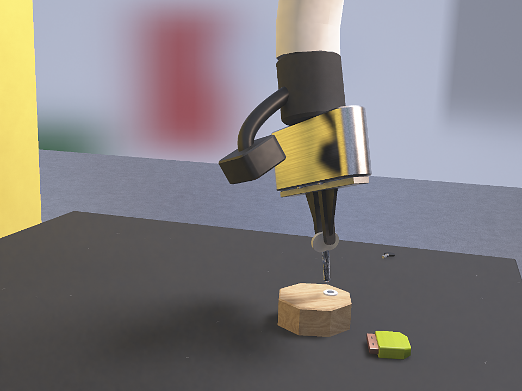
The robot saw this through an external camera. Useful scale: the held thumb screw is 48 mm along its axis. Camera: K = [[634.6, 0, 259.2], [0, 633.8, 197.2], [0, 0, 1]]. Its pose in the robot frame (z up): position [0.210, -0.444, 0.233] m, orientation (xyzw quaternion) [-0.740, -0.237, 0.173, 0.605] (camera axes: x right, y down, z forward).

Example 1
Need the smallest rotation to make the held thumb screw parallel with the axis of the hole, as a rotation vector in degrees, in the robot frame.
[-10, 1, 0]
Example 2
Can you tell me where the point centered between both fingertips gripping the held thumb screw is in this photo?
(326, 244)
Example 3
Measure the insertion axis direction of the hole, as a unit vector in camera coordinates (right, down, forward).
[-0.03, 0.98, 0.21]
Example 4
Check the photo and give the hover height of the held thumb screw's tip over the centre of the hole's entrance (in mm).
11.7
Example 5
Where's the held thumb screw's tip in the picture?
(327, 280)
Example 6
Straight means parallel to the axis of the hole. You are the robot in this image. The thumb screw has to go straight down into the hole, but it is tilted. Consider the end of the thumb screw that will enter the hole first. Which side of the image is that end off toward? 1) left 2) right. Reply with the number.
2
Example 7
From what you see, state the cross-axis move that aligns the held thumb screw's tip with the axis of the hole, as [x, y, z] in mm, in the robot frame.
[2.0, 4.0, 0.0]
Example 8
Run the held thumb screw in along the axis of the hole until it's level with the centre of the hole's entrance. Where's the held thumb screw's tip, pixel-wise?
(326, 292)
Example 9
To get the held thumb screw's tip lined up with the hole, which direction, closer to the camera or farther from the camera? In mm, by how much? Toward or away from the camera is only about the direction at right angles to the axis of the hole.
Unclear from this view: somewhere between 6.0 mm closer and 6.0 mm farther. I'd look again from closer, or from another side.
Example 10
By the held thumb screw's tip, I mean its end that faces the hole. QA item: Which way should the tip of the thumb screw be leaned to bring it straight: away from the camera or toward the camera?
The tip should be leaned 9° toward the camera.
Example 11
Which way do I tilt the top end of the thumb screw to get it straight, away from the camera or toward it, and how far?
Away from the camera, 9 degrees
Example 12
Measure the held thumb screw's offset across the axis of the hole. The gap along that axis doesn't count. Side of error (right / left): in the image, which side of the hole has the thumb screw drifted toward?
Left
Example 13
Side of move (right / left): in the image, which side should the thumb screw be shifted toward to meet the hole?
Right
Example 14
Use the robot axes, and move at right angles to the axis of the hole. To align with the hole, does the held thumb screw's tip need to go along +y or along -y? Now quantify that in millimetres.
4.0 mm +y
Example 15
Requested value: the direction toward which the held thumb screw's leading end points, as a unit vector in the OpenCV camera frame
[0.08, 0.94, 0.34]
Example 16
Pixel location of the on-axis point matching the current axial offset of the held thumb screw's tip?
(331, 279)
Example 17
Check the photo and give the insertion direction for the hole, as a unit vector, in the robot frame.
[0.00, 0.00, -1.00]
